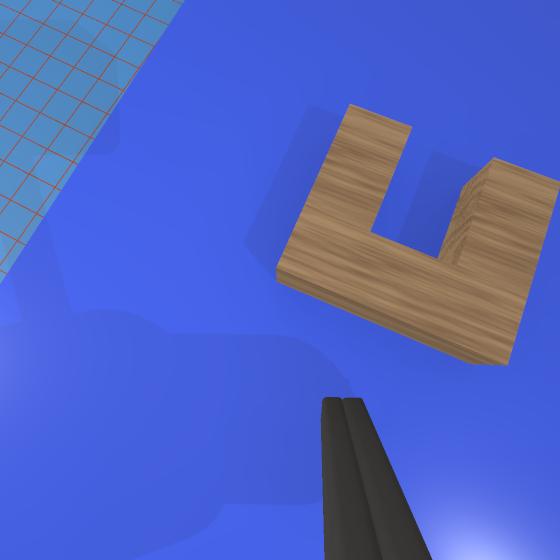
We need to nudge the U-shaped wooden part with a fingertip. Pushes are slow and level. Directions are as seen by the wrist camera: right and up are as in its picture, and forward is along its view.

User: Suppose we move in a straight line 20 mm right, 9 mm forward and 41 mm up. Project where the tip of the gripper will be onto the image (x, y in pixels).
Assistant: (395, 279)

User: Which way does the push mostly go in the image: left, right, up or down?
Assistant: up

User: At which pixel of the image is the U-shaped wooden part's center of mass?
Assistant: (407, 244)

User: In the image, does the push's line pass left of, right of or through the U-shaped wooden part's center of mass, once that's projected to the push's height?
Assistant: Through it

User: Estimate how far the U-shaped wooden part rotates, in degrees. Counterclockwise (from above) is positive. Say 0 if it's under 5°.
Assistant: 0

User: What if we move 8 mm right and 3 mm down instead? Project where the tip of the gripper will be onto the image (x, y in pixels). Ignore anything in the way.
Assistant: (366, 418)

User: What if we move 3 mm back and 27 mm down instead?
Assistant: (342, 497)

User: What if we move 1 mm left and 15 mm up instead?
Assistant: (337, 362)
